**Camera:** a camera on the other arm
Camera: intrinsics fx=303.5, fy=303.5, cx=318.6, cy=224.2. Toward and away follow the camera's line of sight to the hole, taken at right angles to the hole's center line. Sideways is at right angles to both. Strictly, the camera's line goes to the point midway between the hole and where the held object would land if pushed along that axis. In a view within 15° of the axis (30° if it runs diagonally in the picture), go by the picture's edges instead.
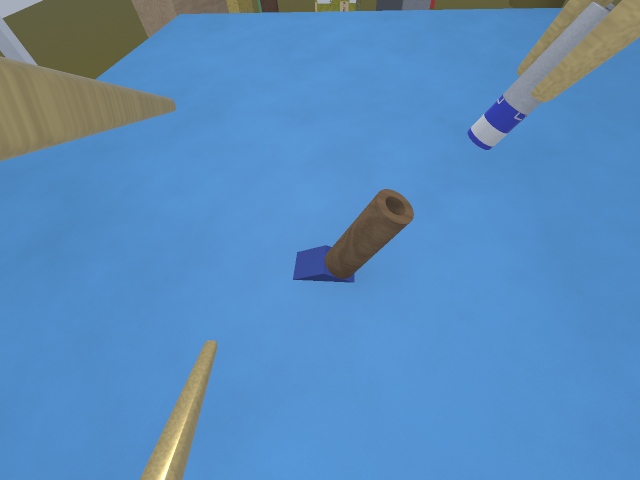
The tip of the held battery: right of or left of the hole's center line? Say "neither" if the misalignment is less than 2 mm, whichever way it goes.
right

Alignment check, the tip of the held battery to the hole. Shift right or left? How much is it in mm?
5 mm left

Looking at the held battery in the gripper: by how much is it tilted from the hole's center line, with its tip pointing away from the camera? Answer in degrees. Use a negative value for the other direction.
0

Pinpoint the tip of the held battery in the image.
x=478, y=140

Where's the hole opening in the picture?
x=395, y=205

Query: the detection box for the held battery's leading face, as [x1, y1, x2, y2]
[467, 130, 489, 150]

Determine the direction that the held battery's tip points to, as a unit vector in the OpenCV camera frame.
[-0.39, 0.55, 0.74]

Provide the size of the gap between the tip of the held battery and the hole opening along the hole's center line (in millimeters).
44

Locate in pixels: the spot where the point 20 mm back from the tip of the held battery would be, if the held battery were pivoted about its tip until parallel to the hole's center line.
x=527, y=93

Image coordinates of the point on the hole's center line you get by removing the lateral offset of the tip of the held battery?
x=464, y=134

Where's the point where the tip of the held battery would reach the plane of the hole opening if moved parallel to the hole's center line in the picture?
x=406, y=210

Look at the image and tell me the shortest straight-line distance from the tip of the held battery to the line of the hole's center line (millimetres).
6
